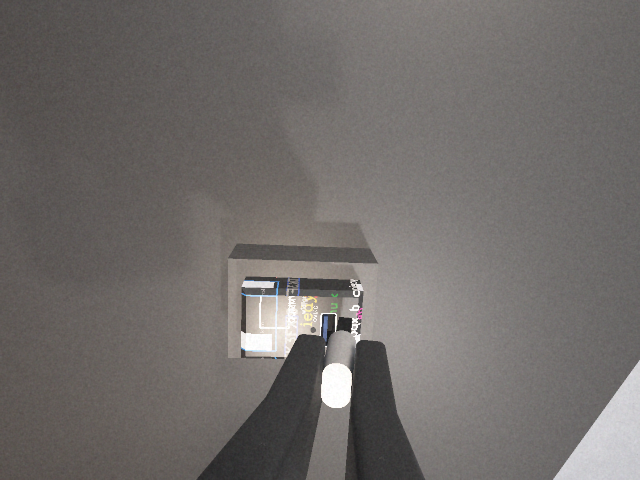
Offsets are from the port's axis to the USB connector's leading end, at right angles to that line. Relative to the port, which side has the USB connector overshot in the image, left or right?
Right
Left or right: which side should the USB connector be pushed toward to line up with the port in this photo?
left
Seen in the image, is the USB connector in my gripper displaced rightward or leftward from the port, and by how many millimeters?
Rightward, 5.4 mm
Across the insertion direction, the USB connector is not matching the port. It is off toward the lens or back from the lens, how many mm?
Toward the lens, 2.4 mm.
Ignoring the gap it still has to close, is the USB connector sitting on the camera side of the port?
Yes
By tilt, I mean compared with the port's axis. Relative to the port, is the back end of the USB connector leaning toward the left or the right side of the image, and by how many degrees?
Toward the left side, 9 degrees
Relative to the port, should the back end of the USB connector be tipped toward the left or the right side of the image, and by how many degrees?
Toward the right side, 9 degrees
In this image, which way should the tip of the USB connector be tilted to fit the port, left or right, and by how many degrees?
Left, 9 degrees
